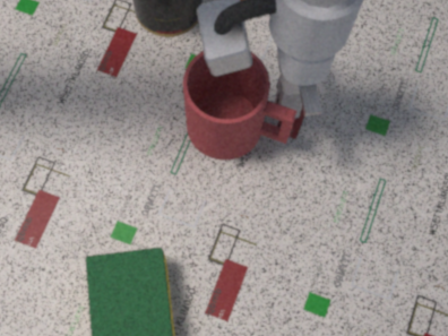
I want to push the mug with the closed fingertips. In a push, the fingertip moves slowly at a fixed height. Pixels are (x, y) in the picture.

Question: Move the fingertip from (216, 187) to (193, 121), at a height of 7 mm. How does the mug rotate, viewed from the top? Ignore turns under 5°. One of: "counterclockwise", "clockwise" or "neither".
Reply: clockwise
